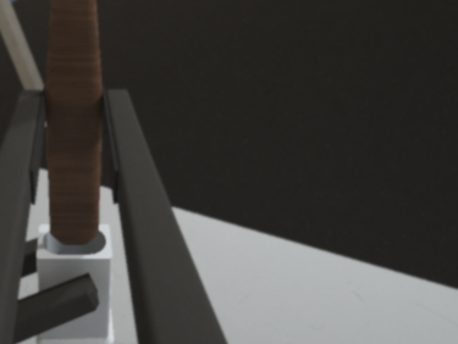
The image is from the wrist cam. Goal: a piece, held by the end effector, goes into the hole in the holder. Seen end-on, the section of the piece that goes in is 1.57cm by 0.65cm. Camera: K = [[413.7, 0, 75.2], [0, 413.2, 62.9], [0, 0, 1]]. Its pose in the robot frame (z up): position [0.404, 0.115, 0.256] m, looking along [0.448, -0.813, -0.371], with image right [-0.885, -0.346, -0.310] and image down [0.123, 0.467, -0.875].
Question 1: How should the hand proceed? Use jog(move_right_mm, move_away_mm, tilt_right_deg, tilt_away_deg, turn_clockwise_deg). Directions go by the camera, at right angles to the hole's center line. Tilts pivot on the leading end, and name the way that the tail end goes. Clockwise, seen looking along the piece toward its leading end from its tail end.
jog(0.0, 0.0, 0, 0, 0)

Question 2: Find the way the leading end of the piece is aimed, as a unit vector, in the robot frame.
[0.28, 0.13, -0.95]

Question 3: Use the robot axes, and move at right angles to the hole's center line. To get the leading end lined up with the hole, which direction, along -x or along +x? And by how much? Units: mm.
0.0 mm

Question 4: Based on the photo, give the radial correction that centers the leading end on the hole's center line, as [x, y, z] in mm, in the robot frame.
[0.0, 0.0, 0.0]
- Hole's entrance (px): (74, 240)
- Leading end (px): (74, 240)
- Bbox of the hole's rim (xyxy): [42, 227, 106, 254]
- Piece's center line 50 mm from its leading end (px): (73, 101)
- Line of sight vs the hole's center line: 44.8 degrees
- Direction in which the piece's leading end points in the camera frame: [0.00, 0.93, 0.37]
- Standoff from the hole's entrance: 0.2 mm
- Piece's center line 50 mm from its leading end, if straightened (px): (73, 101)
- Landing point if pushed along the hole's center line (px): (74, 240)
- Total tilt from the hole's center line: 0.0 degrees
